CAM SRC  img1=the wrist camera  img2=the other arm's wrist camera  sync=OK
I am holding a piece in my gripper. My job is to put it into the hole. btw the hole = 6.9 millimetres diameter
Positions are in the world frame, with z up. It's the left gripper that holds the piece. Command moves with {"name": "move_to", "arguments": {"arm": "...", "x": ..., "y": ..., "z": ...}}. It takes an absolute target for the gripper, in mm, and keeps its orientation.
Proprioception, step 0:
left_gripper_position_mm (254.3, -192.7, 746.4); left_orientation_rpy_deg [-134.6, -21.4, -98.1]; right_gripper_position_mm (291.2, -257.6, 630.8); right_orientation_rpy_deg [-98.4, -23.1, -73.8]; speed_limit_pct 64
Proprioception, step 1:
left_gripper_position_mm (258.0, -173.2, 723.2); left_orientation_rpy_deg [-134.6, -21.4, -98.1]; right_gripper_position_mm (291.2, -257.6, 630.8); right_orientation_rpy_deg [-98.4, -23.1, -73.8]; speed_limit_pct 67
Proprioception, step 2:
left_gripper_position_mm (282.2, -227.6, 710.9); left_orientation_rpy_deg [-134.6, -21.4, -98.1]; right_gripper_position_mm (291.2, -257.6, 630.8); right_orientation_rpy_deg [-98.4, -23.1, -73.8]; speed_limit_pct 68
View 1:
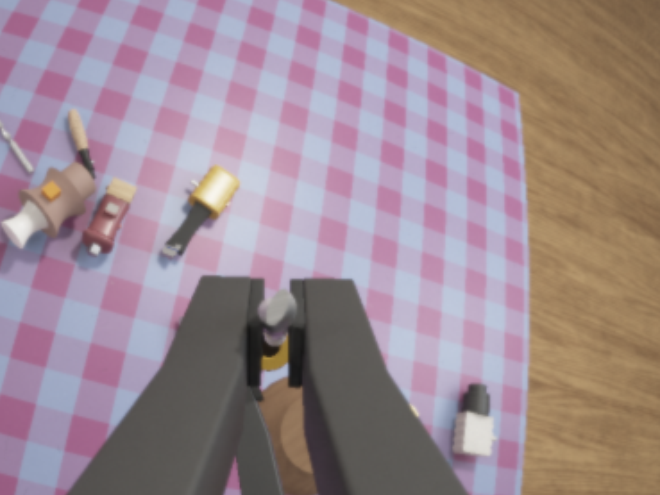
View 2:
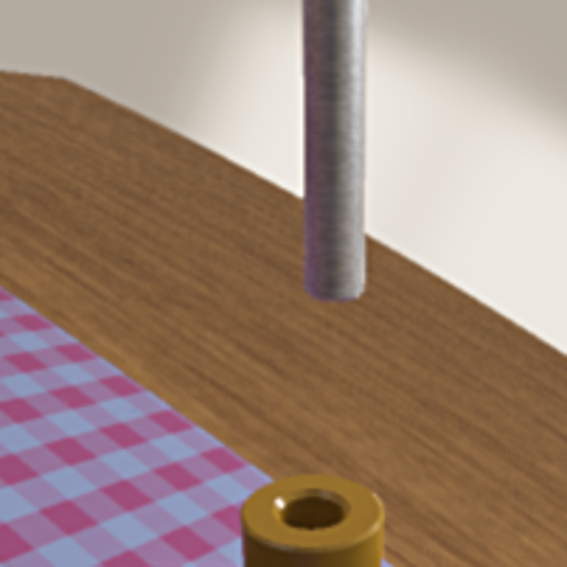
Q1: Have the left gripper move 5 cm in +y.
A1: {"name": "move_to", "arguments": {"arm": "left", "x": 282.2, "y": -177.6, "z": 710.9}}
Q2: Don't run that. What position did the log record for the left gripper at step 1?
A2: (258.0, -173.2, 723.2)
